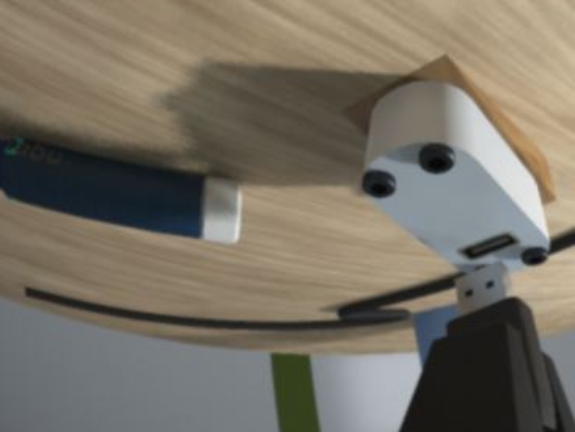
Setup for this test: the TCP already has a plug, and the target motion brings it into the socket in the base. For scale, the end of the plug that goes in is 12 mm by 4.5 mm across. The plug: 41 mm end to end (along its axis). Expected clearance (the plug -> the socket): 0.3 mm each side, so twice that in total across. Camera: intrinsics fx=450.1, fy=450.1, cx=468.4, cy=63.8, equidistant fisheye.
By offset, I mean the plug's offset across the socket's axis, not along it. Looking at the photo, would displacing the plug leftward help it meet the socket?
No
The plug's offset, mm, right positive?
-2.3 mm
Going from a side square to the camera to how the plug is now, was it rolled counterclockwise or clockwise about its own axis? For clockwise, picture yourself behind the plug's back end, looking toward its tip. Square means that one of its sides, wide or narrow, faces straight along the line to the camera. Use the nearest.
Counterclockwise
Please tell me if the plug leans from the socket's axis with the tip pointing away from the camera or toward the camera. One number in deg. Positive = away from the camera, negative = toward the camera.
9
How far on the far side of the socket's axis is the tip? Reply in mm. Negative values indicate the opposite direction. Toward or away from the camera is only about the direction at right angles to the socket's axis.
3.7
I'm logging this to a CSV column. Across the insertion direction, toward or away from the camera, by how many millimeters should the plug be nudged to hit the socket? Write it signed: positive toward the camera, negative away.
3.7
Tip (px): (481, 273)
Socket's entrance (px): (488, 246)
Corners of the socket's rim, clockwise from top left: (459, 250), (508, 233), (517, 242), (470, 259)
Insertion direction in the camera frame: [-0.07, -0.57, 0.82]
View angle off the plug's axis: 53°
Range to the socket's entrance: 10.7 cm
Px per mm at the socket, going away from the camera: 2.2
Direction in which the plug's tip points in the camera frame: [-0.10, -0.43, 0.90]
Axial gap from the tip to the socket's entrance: 5.0 mm
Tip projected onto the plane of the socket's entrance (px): (479, 255)
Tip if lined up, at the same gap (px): (491, 265)
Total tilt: 9°
